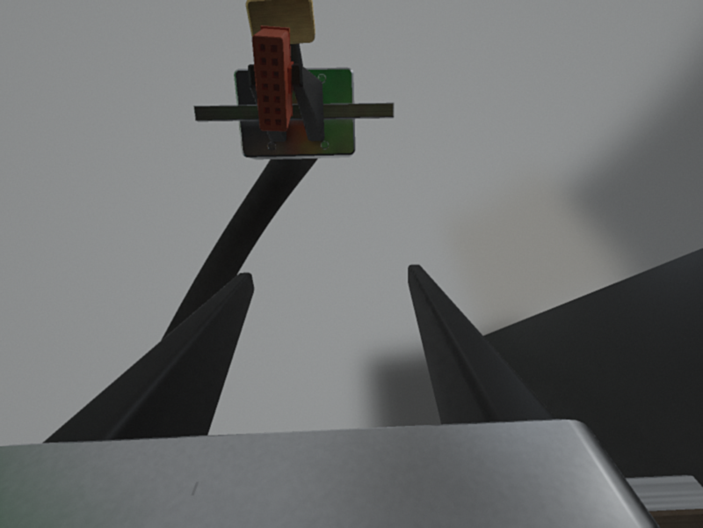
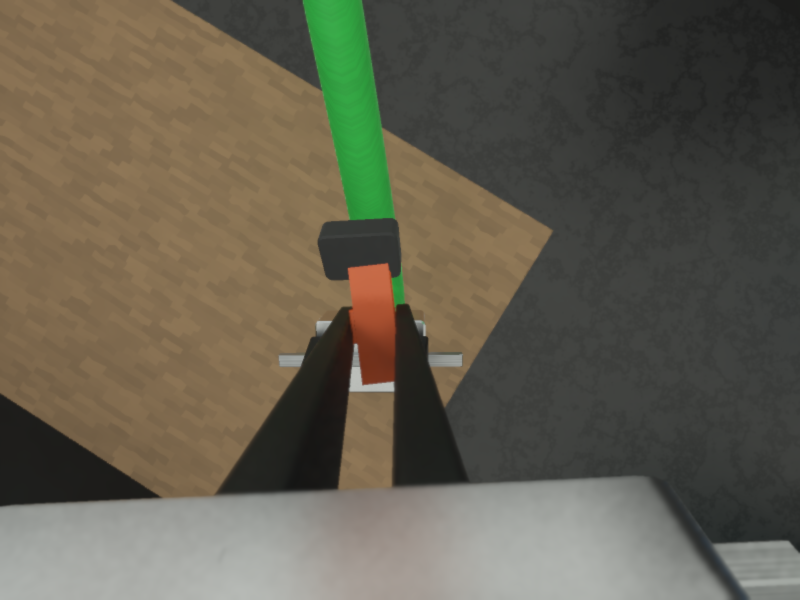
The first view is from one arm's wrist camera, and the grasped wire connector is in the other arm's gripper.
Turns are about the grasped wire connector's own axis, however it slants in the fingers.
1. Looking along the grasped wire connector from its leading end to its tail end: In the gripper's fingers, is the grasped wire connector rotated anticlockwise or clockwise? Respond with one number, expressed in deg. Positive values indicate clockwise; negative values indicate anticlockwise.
+4

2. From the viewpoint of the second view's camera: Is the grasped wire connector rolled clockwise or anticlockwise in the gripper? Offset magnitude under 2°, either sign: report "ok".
anticlockwise
